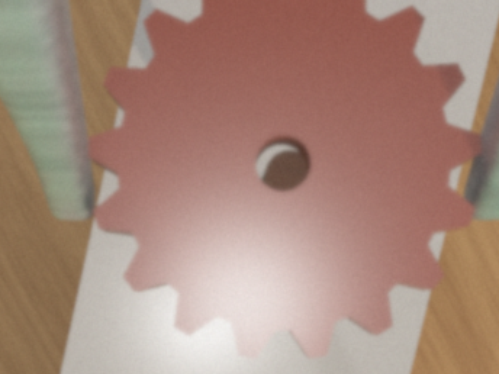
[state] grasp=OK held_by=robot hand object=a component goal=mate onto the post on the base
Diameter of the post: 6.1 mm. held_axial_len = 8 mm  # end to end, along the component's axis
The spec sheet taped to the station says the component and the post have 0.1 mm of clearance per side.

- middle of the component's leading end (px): (281, 171)
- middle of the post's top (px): (289, 174)
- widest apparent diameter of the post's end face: 50 px
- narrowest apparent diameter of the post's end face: 48 px
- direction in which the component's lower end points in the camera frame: [0.03, -0.12, 0.99]

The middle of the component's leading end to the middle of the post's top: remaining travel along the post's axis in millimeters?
Hard to tell from nearly end-on: about 0 to 13 mm. A look from the side would help.
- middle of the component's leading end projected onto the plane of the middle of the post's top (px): (279, 173)
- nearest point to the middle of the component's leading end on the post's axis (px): (290, 172)

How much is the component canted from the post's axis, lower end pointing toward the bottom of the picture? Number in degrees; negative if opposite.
-1

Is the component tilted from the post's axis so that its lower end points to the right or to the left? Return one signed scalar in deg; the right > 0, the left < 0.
2
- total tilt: 2°
